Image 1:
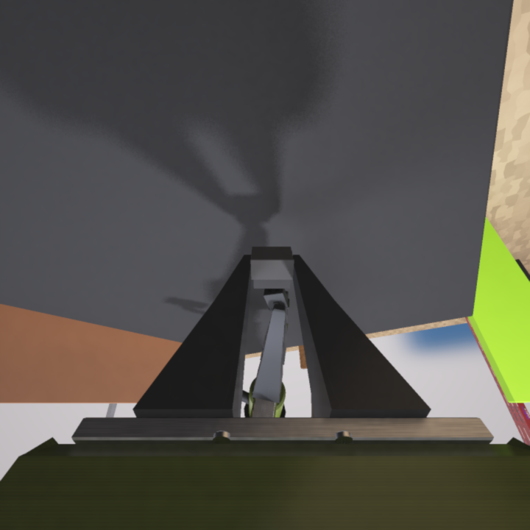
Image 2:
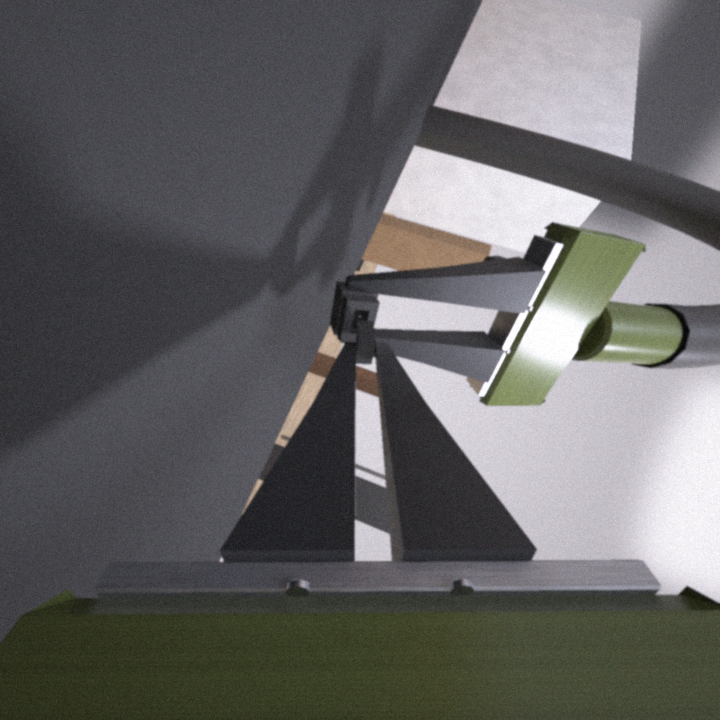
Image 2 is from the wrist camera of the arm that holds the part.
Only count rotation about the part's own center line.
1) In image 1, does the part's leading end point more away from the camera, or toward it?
Toward
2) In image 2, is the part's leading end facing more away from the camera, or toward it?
Away
